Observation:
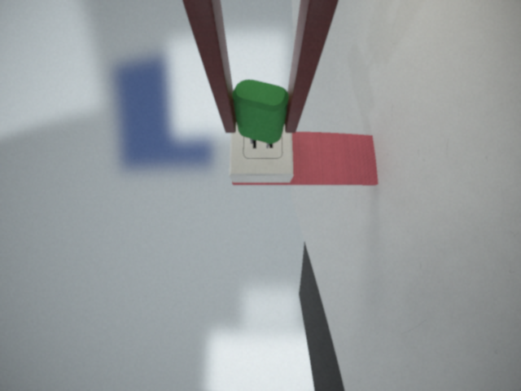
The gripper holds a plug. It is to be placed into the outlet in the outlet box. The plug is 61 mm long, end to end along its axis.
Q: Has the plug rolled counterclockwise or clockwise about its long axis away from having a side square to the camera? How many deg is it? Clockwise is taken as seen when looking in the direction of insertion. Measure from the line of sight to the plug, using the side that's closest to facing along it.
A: 18° clockwise
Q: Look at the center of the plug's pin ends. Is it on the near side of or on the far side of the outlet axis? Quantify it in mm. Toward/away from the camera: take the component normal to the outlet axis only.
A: 0.6 mm to the far side
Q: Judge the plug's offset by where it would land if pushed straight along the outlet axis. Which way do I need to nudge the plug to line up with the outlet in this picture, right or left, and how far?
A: Right, 1.8 mm
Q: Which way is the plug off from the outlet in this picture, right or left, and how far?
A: Left, 1.8 mm
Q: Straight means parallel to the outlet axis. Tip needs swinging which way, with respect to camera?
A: Away from the camera.
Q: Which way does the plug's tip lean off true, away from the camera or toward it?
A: Toward
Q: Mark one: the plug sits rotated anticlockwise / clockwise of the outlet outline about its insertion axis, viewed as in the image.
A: clockwise
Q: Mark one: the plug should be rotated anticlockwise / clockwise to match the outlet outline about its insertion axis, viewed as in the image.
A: anticlockwise
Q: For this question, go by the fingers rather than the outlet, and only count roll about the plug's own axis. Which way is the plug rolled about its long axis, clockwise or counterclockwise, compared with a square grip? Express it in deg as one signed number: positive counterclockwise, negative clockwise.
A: -18
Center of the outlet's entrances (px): (262, 143)
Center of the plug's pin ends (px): (260, 142)
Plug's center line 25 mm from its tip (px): (260, 125)
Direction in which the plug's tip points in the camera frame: [0.00, 0.26, 0.97]
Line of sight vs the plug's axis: 28°
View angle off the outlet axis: 21°
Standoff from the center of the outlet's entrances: 0.6 mm
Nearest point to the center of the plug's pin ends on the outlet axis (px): (262, 143)
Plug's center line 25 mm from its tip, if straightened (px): (260, 129)
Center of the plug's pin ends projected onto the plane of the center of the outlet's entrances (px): (260, 143)
